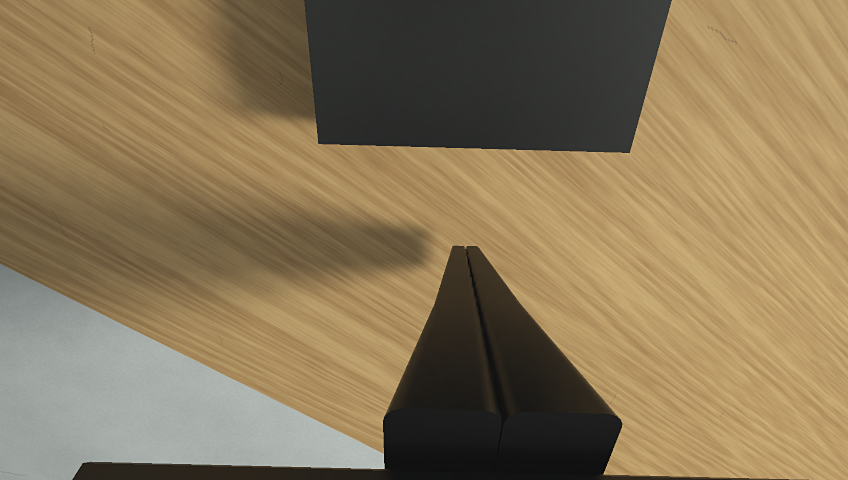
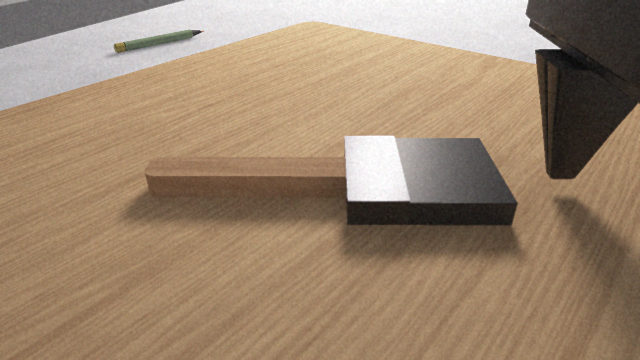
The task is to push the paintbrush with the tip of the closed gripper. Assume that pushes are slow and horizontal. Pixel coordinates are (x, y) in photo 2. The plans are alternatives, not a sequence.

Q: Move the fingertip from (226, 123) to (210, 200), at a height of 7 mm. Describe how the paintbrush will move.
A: It slides, and turns counterclockwise by about 20° (seen from above).

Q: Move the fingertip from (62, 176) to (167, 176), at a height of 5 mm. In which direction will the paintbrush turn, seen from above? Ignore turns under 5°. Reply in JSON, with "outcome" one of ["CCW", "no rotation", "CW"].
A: {"outcome": "no rotation"}

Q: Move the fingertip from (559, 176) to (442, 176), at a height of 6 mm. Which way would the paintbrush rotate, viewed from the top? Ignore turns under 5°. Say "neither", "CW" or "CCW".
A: neither
